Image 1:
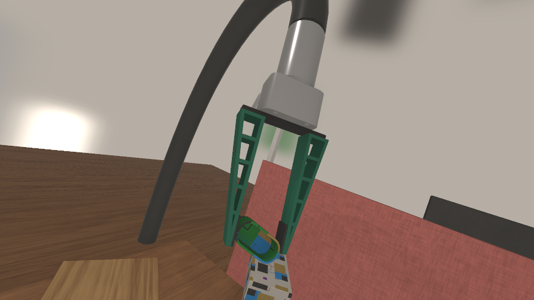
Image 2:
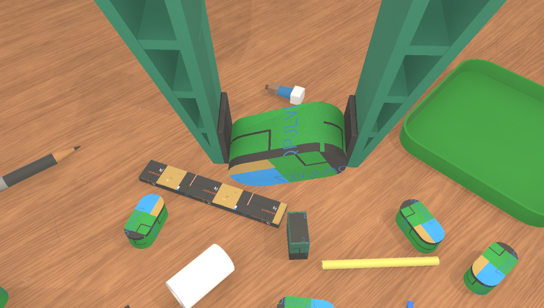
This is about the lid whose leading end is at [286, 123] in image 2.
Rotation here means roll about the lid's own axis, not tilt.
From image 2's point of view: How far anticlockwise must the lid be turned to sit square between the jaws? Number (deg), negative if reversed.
-25

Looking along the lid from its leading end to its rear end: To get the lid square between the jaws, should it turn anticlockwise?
yes

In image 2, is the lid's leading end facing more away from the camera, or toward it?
away

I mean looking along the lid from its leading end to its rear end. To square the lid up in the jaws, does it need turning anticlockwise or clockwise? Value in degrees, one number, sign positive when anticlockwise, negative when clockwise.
25
